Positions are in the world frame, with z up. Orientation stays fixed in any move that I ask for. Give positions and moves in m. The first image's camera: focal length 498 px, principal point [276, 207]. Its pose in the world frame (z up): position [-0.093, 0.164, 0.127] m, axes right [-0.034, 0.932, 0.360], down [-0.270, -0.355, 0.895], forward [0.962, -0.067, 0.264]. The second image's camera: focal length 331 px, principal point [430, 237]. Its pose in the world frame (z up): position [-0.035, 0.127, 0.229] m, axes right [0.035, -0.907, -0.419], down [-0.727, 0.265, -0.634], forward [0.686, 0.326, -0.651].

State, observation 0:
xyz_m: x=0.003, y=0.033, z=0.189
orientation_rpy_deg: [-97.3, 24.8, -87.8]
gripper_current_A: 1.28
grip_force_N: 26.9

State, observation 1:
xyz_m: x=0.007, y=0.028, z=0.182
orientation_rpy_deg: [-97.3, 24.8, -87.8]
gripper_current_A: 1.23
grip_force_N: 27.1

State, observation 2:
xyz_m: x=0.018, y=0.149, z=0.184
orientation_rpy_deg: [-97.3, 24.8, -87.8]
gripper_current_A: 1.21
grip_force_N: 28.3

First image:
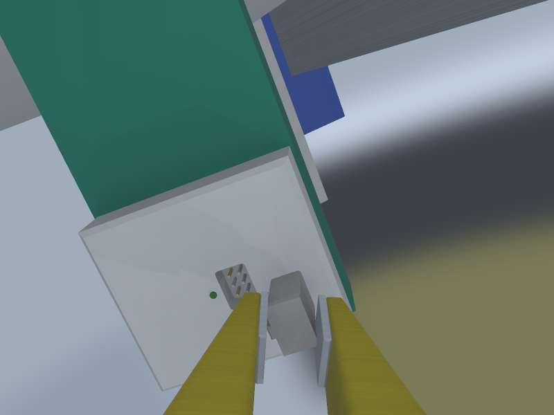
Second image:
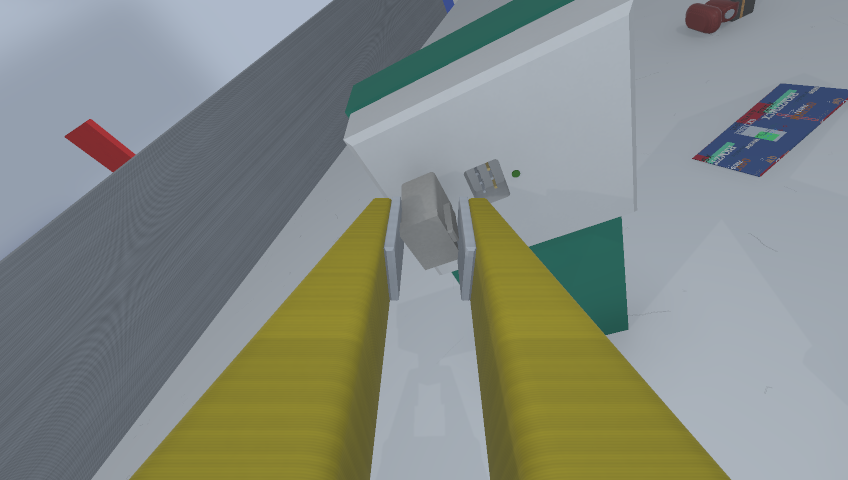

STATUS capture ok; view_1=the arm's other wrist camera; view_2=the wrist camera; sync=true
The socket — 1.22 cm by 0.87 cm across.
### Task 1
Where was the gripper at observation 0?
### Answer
x=0.003, y=0.033, z=0.189
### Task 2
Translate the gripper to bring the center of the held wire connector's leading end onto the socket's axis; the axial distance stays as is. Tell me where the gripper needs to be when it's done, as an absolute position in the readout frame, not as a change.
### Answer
x=0.019, y=0.135, z=0.178
